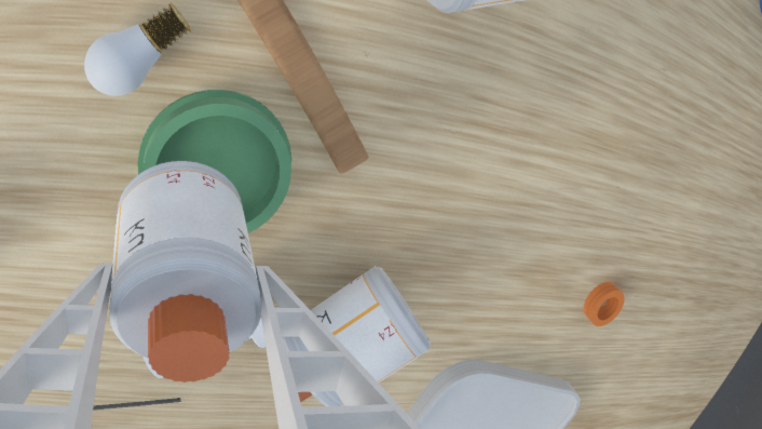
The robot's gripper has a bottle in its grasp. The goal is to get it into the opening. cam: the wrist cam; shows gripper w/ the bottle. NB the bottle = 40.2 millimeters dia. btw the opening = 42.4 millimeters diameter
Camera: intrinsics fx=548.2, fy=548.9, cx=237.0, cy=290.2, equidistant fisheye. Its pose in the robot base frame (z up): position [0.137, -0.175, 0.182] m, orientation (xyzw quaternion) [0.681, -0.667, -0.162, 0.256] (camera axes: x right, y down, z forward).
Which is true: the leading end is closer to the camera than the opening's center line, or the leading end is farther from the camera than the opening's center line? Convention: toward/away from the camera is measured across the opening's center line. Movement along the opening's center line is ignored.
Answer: Farther
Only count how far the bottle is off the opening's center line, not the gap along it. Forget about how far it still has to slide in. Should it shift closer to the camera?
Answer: Yes
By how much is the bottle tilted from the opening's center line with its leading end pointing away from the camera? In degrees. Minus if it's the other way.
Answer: -9.6
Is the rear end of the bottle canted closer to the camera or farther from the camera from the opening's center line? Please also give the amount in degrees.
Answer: 9.6° farther
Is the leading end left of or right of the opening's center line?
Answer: Left
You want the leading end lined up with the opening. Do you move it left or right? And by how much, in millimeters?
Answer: 14.1 mm right
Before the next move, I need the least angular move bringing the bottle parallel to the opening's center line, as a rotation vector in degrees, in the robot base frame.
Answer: [0, 10, 0]
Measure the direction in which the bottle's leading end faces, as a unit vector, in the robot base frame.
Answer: [0.17, 0.00, -0.99]
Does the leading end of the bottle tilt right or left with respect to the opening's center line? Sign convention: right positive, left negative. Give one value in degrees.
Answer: +1.3
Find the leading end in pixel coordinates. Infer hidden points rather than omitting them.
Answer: [179, 211]
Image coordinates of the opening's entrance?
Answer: [217, 175]
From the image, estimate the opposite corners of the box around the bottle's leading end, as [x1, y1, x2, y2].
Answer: [124, 163, 234, 253]
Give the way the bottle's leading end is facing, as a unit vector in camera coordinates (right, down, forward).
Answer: [-0.11, -0.70, 0.71]
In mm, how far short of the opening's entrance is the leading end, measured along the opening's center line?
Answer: 10.6 mm
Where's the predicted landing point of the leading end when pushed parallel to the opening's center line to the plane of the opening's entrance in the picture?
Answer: [178, 197]
